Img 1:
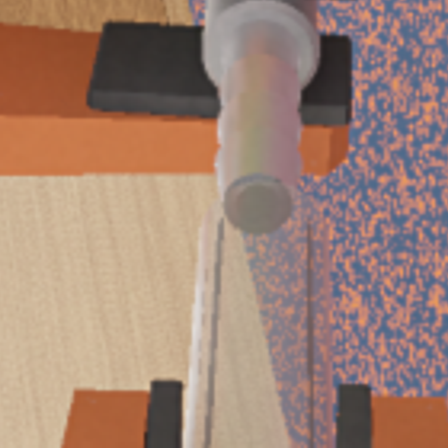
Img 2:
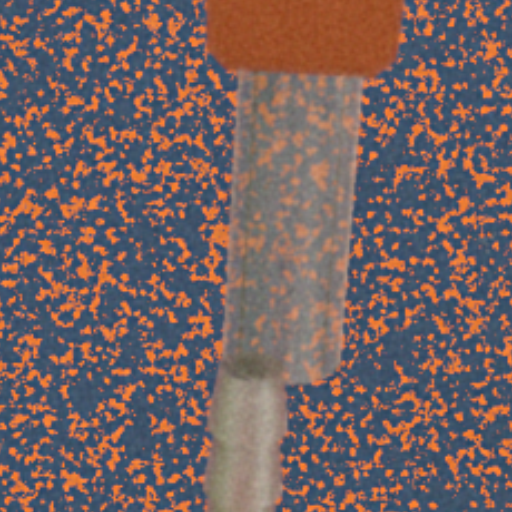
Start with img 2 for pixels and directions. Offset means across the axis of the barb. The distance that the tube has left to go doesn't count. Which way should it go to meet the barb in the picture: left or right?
Left

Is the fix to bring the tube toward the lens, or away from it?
Toward the lens, 1 mm.

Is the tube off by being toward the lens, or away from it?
Away from the lens, 1 mm.
